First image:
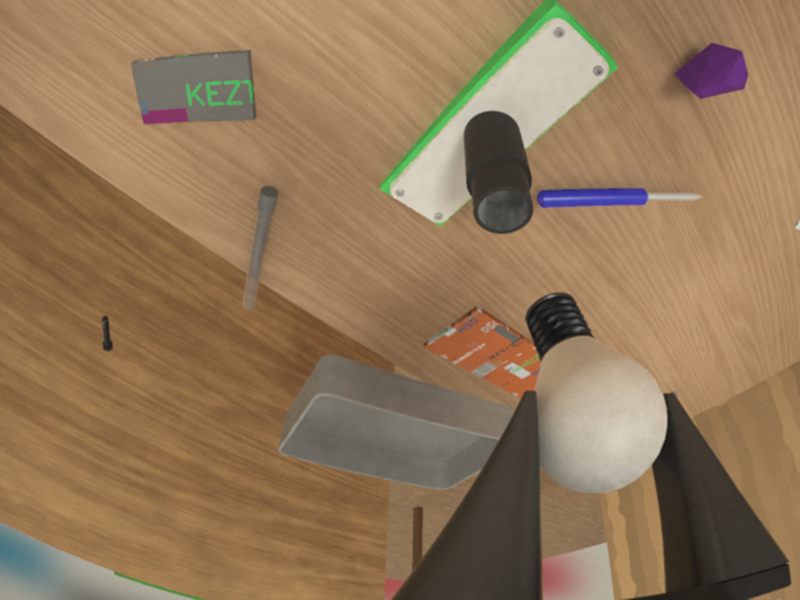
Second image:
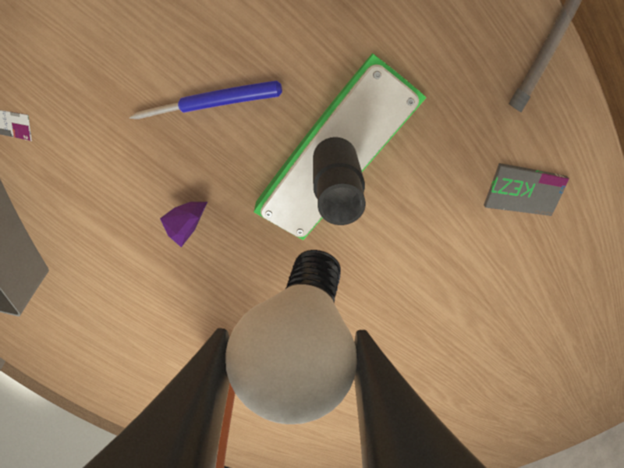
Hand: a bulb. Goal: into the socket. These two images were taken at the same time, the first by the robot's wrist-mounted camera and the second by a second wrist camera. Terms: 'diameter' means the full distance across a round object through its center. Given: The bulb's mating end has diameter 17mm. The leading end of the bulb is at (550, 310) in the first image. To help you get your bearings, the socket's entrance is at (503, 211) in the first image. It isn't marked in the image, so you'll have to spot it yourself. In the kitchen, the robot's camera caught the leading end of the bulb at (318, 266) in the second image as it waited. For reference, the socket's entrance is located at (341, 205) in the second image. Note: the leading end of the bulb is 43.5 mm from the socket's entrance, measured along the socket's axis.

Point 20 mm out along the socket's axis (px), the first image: (508, 249)
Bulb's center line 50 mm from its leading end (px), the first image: (612, 461)
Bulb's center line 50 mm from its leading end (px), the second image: (280, 395)
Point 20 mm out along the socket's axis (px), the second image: (345, 230)
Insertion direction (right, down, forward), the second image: [0.00, -0.58, 0.81]
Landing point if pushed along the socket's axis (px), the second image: (316, 202)
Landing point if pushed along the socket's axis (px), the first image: (533, 216)
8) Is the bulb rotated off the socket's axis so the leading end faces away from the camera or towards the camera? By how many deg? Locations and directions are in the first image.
0 degrees
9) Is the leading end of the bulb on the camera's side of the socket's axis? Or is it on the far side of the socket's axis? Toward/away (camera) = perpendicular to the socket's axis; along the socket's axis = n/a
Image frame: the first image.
Far side
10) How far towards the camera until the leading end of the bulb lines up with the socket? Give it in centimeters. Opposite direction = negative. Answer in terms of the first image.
0.46
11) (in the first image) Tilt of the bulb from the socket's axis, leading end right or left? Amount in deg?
Left, 13 degrees
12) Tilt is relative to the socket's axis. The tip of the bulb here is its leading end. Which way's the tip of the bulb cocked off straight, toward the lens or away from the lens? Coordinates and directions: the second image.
Toward
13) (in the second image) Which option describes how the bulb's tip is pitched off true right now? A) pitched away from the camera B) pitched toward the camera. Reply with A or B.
B
